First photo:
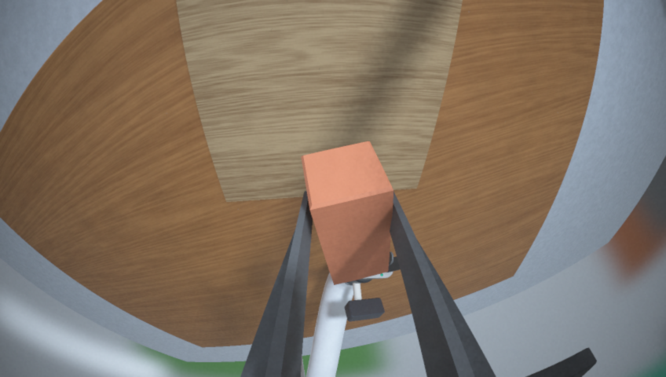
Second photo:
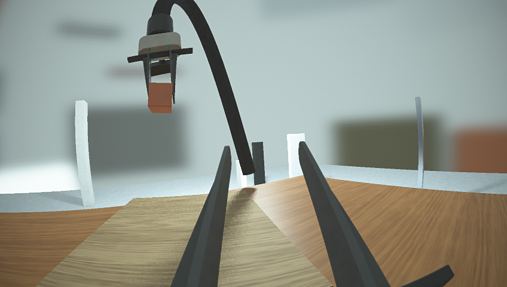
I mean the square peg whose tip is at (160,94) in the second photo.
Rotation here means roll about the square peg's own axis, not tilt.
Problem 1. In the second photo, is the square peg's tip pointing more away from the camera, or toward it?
toward
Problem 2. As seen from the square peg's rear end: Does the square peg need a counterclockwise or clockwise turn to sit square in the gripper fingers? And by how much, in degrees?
9 degrees clockwise
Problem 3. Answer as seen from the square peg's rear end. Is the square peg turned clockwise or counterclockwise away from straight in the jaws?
counterclockwise
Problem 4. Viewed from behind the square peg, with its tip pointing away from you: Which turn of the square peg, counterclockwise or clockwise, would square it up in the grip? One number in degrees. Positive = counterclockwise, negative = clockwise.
-9
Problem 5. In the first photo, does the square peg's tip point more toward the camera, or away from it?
away
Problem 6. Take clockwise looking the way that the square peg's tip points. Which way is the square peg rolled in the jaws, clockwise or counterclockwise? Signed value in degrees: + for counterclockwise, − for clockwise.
9
